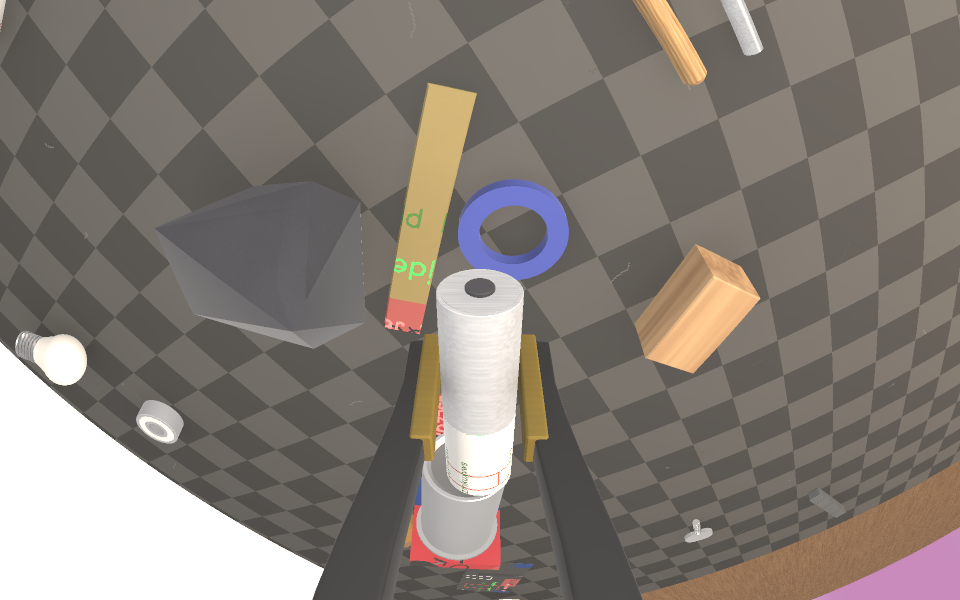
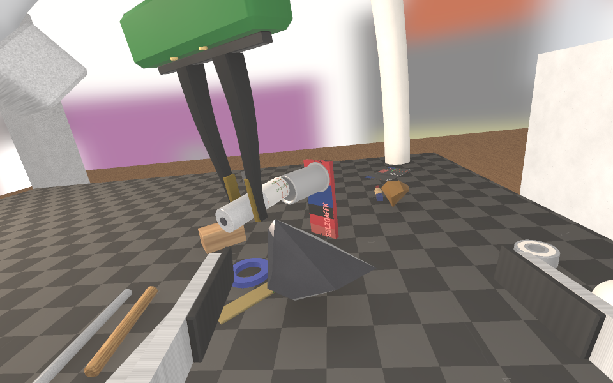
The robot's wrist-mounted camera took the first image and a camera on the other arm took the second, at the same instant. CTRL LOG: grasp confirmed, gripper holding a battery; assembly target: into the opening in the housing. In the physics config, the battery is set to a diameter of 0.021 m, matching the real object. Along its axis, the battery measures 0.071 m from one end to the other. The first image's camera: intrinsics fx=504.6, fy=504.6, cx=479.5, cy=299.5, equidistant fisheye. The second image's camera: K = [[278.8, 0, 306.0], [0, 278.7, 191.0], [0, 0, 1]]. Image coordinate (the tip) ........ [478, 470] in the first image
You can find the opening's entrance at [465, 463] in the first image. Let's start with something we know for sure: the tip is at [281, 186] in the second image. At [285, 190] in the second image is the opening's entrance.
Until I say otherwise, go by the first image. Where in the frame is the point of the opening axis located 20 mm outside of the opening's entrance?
[470, 428]

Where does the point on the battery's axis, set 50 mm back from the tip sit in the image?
[479, 354]

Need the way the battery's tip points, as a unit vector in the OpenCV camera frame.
[-0.01, 0.83, 0.56]

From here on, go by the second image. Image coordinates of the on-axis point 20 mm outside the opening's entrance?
[270, 196]

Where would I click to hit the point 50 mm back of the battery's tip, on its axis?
[243, 209]

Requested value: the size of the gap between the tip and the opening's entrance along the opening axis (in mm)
1 mm

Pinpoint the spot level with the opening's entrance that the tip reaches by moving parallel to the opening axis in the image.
[282, 186]

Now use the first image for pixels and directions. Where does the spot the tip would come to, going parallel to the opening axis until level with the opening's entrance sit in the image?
[478, 472]

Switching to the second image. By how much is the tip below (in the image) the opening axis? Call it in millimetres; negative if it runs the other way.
-5

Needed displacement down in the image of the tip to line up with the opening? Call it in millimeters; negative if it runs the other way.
5

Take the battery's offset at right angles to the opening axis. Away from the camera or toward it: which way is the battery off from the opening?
away

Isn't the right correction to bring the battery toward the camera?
Yes

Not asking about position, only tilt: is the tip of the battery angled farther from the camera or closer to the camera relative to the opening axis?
Farther

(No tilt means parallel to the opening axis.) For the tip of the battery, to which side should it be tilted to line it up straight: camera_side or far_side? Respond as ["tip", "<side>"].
["tip", "camera_side"]
